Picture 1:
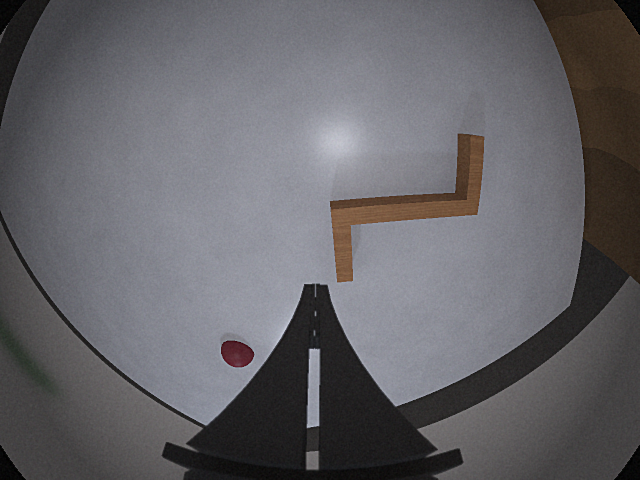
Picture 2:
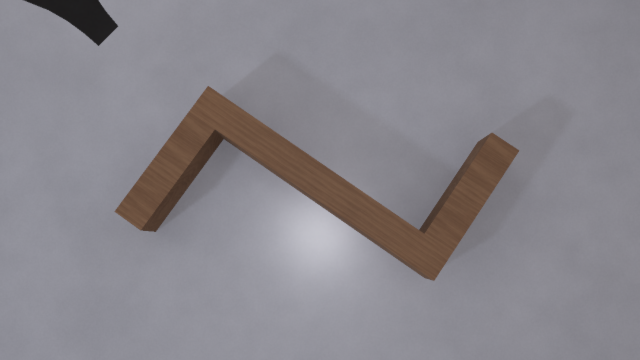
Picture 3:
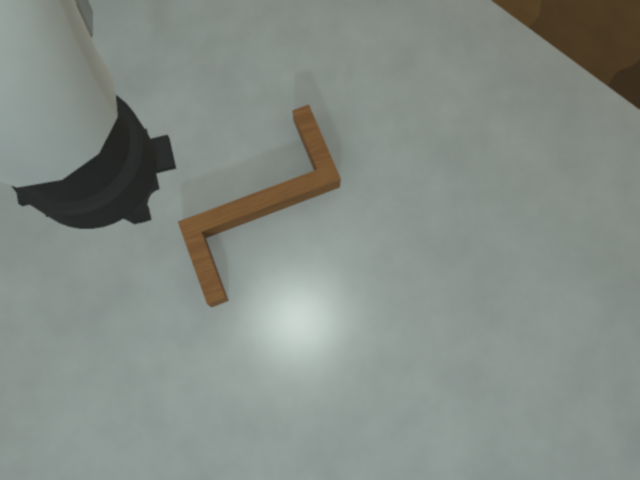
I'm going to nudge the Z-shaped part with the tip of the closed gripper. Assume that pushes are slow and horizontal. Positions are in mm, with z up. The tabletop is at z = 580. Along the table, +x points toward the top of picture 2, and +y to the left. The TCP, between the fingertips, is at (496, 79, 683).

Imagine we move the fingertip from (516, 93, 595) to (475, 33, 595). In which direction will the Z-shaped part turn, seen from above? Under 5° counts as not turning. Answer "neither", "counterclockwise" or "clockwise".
neither
